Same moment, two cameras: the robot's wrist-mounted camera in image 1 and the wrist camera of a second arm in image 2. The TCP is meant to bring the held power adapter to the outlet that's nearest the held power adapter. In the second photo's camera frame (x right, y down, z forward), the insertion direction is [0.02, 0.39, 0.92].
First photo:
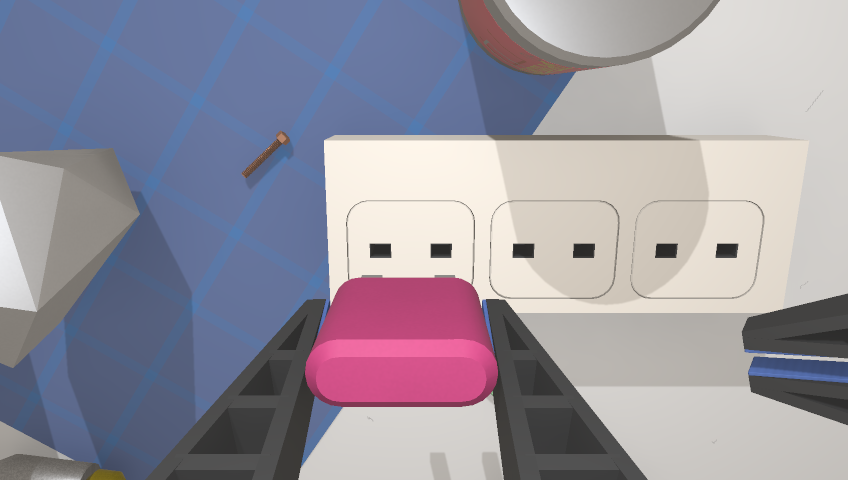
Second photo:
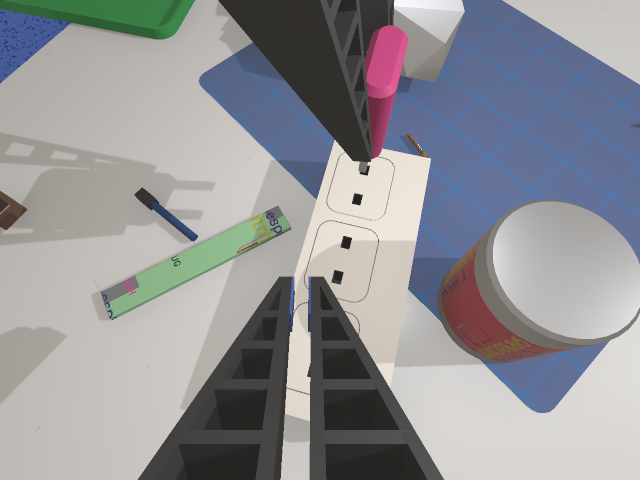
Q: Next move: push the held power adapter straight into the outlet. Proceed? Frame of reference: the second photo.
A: Yes. It's lined up and straight, so slide it straight in.
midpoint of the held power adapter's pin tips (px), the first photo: x=408, y=280
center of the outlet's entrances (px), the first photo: x=410, y=250
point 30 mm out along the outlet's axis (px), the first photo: x=408, y=275
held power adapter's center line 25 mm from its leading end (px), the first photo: x=406, y=310
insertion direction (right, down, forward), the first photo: [0.00, -0.24, 0.97]
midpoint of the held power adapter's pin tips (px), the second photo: x=367, y=151
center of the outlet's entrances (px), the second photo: x=361, y=184
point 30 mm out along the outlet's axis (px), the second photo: x=366, y=156
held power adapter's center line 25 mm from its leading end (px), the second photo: x=372, y=120
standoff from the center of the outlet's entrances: 35.2 mm
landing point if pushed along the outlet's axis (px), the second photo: x=361, y=184
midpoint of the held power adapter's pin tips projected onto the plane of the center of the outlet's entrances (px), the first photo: x=410, y=250
